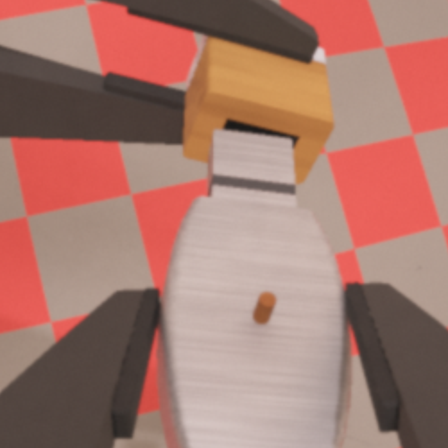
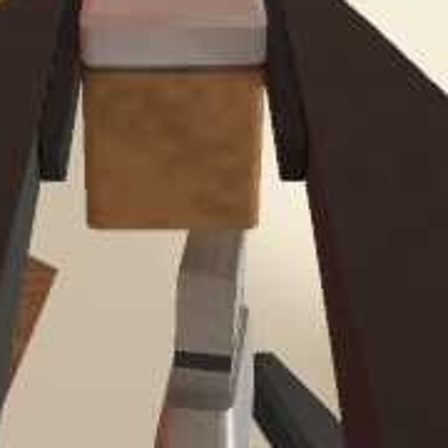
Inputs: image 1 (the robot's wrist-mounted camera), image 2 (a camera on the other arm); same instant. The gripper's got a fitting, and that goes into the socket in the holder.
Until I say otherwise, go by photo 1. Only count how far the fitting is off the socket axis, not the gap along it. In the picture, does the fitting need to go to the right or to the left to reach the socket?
It needs to go to the right.

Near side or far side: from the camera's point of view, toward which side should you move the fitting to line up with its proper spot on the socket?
Far side

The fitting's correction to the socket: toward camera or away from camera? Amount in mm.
Away from camera, 6 mm.

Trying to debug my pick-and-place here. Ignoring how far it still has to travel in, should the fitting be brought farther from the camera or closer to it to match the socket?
Farther

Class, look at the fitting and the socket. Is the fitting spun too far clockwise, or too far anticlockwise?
anticlockwise

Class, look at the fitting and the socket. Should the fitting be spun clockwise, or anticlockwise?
clockwise

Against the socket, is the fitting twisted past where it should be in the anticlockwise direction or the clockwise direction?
anticlockwise

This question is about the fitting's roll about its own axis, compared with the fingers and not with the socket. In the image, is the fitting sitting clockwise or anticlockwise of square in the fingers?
clockwise

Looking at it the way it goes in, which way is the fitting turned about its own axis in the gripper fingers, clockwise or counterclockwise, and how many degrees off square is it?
12.4° clockwise
